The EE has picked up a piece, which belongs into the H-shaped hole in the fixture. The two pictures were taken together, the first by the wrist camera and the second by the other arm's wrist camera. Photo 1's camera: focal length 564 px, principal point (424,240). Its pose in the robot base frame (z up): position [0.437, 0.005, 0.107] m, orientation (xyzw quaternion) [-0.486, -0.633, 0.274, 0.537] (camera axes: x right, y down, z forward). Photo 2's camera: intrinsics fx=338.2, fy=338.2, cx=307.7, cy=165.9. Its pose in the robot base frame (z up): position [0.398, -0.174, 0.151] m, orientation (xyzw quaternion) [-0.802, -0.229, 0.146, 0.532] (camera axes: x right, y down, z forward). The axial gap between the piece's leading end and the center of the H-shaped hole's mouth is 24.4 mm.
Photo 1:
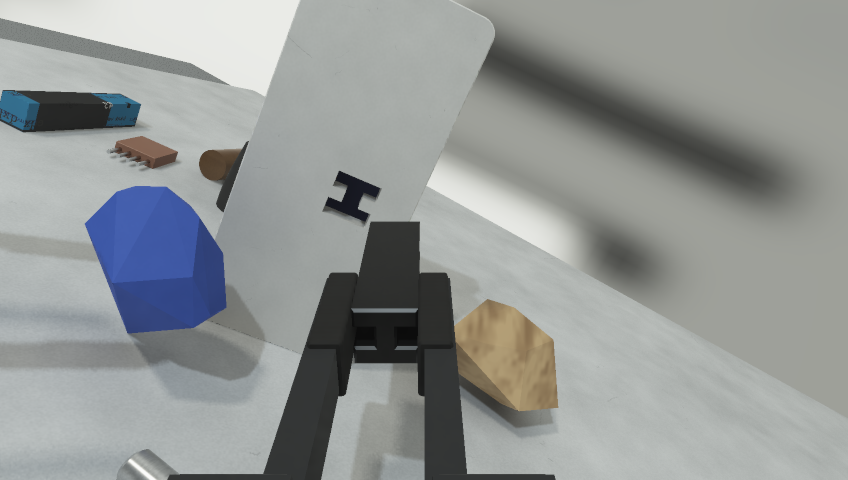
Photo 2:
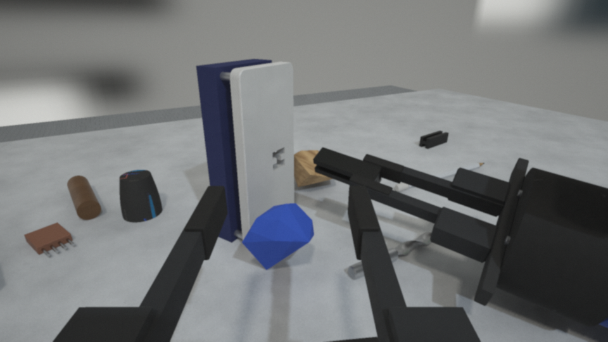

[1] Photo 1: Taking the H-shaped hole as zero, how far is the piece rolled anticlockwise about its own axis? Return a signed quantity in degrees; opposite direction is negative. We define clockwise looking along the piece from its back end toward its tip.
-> 25
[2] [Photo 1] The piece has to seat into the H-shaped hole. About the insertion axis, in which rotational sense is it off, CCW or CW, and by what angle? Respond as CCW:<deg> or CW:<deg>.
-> CCW:25
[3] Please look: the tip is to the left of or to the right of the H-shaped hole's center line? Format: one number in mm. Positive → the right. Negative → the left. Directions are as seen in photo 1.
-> 15
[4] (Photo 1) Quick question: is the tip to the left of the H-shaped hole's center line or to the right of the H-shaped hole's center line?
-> Right
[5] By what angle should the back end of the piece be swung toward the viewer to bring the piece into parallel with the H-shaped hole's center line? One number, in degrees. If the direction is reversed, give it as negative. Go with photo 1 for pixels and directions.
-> 6
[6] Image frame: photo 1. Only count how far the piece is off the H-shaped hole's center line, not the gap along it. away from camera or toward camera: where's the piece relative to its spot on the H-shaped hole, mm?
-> away from camera, 4 mm
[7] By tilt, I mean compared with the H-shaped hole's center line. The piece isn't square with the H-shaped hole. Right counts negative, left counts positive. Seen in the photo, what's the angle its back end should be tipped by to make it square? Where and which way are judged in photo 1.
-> -2°
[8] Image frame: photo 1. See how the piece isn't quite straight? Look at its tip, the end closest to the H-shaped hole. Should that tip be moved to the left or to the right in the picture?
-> Left
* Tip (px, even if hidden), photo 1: (395,243)
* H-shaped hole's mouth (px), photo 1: (351,200)
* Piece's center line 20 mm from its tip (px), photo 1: (392,276)
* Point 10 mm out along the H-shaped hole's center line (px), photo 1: (349,208)
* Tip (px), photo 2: (318,159)
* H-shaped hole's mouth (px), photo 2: (278,159)
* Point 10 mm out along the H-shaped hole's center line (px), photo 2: (290,162)
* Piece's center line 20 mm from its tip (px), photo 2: (342,168)
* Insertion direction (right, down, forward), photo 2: [-0.85, -0.21, 0.48]
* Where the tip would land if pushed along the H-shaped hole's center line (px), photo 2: (290,153)
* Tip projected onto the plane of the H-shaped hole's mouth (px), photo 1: (395,218)
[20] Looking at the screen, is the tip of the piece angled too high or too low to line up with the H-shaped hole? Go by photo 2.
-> Too high
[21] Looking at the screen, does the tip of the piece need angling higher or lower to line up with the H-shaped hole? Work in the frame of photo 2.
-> Lower
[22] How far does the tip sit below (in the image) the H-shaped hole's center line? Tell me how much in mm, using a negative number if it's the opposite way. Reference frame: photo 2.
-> -7
